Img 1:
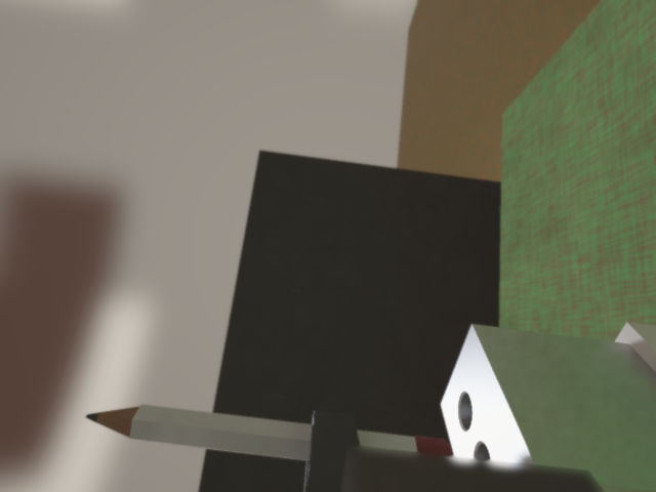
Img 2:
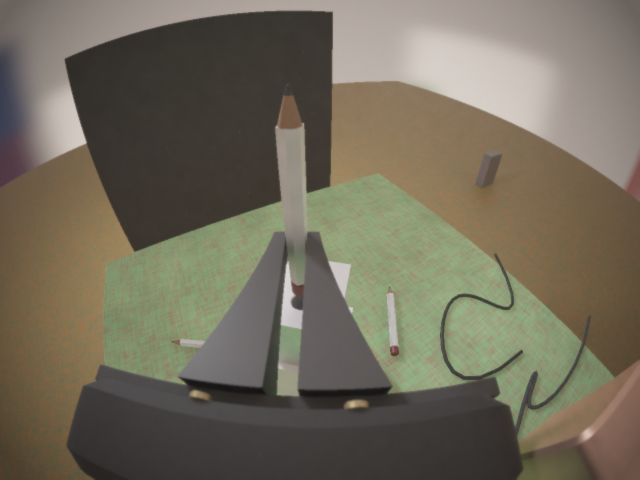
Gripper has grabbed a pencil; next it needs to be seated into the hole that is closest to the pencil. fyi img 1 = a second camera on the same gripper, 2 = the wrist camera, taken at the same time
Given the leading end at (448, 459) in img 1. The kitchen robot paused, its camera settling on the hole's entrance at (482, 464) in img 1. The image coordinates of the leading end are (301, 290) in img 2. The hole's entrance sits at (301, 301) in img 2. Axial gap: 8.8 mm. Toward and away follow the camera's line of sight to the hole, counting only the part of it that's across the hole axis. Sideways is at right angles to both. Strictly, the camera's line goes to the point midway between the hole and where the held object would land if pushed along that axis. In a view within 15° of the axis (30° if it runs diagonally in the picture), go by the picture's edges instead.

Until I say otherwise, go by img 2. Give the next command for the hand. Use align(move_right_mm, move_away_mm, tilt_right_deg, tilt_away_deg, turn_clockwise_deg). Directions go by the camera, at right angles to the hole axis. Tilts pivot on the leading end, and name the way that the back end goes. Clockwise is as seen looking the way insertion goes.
align(-0.4, -0.1, 0, 0, 0)
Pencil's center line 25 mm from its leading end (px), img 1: (351, 447)
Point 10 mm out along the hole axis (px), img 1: (443, 460)
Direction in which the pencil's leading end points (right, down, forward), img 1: [0.99, 0.13, 0.02]
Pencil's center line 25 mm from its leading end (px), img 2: (298, 253)
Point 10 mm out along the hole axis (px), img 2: (300, 289)
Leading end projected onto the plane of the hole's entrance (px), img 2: (302, 301)
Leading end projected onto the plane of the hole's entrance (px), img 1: (482, 463)
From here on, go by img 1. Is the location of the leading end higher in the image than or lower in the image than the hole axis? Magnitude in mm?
0.4 mm higher
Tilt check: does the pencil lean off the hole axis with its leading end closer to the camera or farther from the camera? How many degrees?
0 degrees
